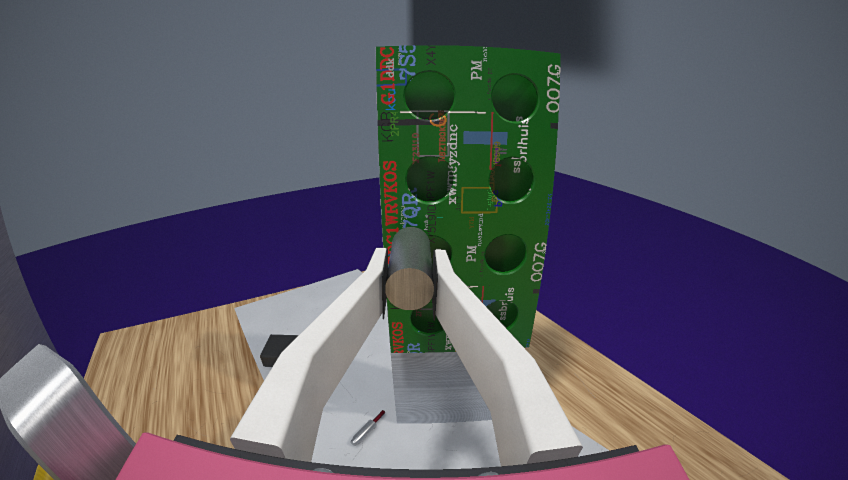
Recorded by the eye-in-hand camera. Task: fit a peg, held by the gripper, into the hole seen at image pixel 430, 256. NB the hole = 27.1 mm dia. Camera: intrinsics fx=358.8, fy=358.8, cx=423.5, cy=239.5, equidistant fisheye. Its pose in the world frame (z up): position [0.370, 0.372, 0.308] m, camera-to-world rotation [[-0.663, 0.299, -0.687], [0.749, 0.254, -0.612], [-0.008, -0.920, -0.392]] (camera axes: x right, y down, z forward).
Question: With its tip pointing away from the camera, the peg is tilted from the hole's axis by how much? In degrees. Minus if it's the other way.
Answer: 1
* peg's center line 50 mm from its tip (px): [409, 288]
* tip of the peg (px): [410, 244]
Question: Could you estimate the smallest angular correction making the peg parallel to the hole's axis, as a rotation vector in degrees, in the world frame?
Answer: [0, 1, 0]
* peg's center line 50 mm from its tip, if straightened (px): [409, 289]
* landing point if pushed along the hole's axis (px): [411, 237]
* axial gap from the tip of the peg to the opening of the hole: 10 mm
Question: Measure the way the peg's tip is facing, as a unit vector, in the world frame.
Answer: [-0.73, -0.68, -0.01]
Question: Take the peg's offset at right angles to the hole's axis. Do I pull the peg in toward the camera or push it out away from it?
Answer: Push it out away from the camera, 13 mm.
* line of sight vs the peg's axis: 23°
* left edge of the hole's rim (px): [408, 257]
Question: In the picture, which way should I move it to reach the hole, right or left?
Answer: right
